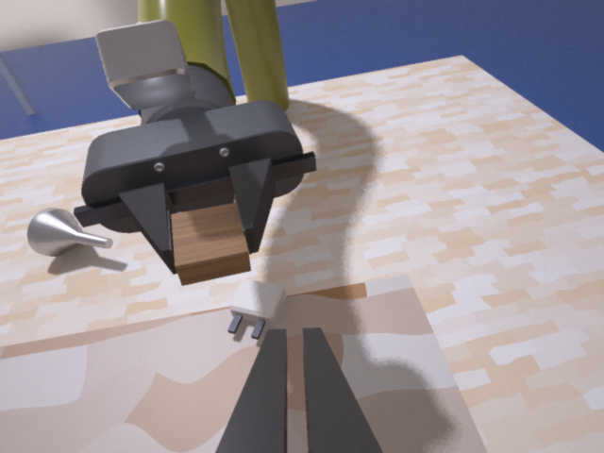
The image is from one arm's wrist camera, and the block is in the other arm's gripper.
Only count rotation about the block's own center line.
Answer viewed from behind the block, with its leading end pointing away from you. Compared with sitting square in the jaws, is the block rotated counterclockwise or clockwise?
counterclockwise
